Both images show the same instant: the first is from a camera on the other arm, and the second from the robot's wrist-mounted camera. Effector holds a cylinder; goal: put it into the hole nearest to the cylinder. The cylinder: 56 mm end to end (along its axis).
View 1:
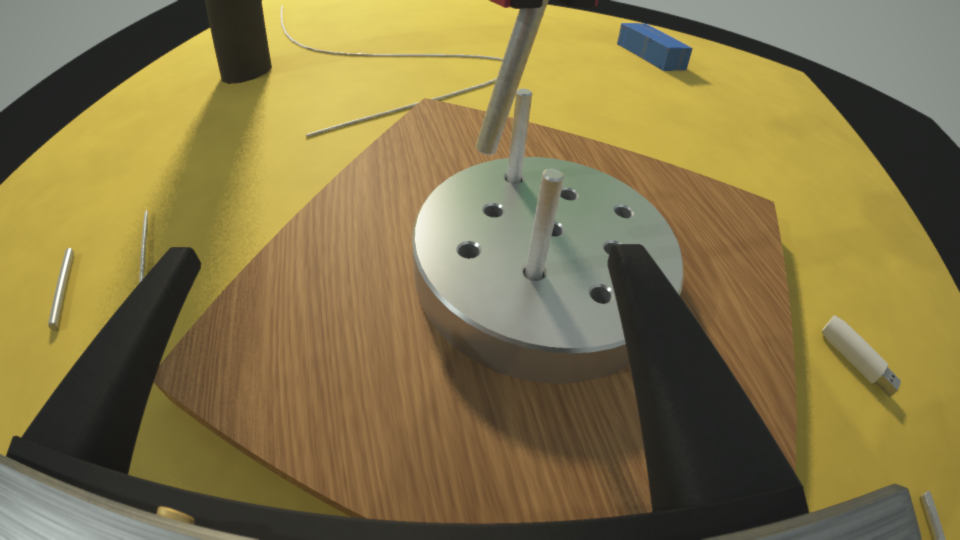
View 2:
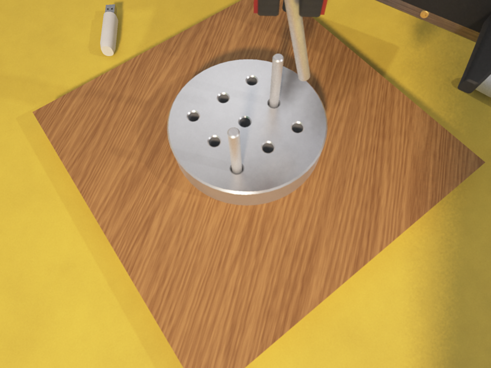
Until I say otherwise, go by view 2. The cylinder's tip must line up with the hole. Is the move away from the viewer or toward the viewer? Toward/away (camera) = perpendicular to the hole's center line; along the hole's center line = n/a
Toward
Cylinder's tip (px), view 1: (485, 150)
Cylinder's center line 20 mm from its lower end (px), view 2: (299, 46)
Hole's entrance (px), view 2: (297, 127)
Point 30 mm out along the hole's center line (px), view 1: (472, 176)
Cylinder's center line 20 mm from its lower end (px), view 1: (507, 84)
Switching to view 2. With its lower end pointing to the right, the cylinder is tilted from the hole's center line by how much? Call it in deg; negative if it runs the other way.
+14
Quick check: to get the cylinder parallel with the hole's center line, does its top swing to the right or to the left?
Right
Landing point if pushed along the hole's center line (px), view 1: (477, 254)
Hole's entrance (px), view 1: (468, 249)
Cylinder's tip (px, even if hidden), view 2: (304, 77)
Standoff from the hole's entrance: 40.2 mm
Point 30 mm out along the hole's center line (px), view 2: (304, 95)
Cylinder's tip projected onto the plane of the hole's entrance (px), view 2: (294, 123)
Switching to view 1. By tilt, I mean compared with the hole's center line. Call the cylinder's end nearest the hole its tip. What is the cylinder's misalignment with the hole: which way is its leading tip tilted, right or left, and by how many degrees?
Left, 13 degrees
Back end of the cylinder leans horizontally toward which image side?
Right
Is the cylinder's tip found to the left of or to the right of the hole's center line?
Right
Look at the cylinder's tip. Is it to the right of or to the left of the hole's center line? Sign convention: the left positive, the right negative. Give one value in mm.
-2.9
